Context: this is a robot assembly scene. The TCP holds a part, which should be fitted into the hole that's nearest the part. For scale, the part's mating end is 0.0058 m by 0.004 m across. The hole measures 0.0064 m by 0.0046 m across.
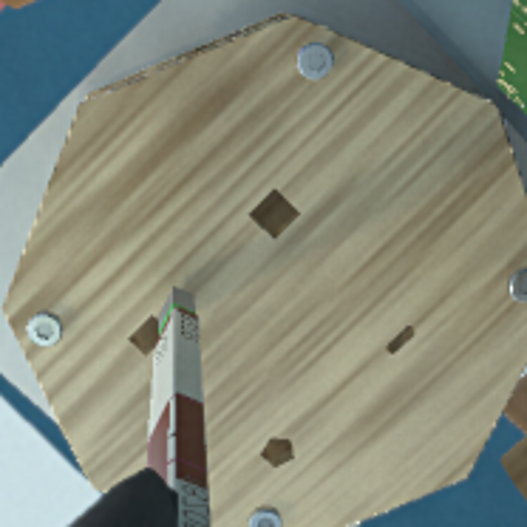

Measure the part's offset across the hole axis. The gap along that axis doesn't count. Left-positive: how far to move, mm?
4.6 mm

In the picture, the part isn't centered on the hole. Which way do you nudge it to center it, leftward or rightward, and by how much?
Leftward, 4.6 mm

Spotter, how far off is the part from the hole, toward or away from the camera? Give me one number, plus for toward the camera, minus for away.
+6.4 mm

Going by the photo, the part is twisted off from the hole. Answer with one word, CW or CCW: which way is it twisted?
CCW
